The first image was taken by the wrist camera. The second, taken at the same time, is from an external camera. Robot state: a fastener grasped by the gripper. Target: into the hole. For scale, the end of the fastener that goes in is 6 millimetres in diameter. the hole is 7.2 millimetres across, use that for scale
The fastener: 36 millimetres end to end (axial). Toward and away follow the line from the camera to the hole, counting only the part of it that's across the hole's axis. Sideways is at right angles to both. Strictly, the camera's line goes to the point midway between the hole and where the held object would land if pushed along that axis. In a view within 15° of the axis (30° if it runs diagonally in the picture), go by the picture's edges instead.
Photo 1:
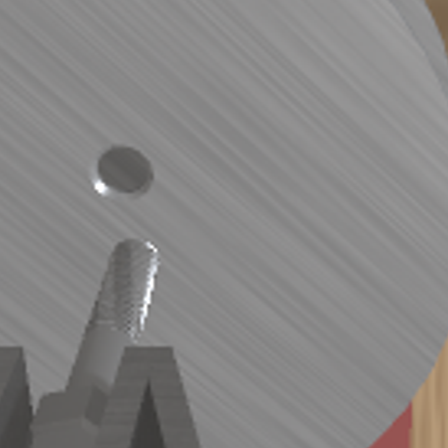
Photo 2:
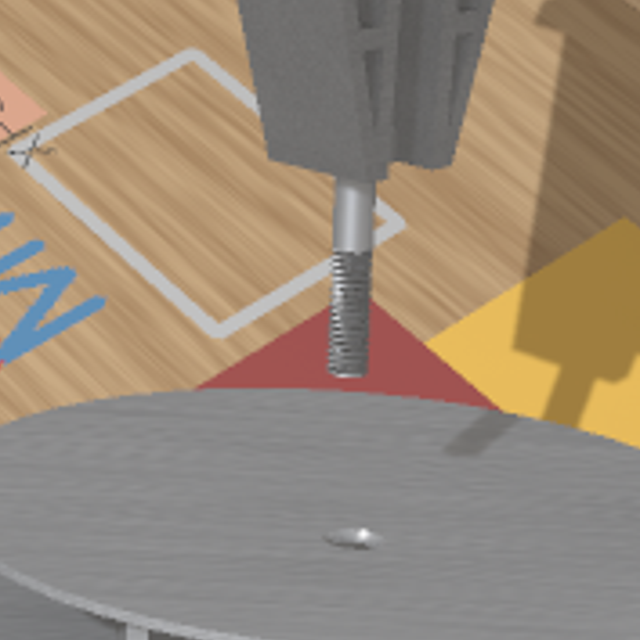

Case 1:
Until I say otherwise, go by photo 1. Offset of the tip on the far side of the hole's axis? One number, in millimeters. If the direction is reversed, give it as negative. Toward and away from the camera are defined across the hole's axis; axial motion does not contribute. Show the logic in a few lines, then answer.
Photo 1: tip at (136, 257), hole at (121, 173)
Photo 2: tip at (347, 372), hole at (353, 539)
Let g be the gap along the axis, d the offset away from photo 1's camera, and s the offset to the right in photo 1
s ≈ 5.3 mm
In photo 1 it looks 9.0 mm out along the axis: 0.52 g + 0.85 d - 0.02 s = 9.0
In photo 2 it looks 22.5 mm out along the axis: 0.95 g + 0.26 d - 0.16 s = 22.5
Solving: g = 26.0 mm, d = -5.2 mm
Answer: -5.2

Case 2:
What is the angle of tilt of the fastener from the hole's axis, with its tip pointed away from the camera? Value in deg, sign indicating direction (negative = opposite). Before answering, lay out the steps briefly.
If it were straight, the fastener would be seen about 35° from end-on
It's seen about 35° from end-on
Its rear end leans 35 - 35 = 0°
Answer: 0

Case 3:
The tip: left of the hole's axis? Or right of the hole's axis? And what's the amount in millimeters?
right, 5.3 mm
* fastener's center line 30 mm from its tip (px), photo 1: (84, 423)
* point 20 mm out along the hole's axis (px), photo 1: (92, 251)
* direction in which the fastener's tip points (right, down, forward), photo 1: [0.00, -0.44, 0.90]
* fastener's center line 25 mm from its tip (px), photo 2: (354, 197)
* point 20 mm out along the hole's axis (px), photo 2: (359, 401)
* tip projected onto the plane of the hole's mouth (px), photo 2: (339, 554)
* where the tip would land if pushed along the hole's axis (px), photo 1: (168, 154)
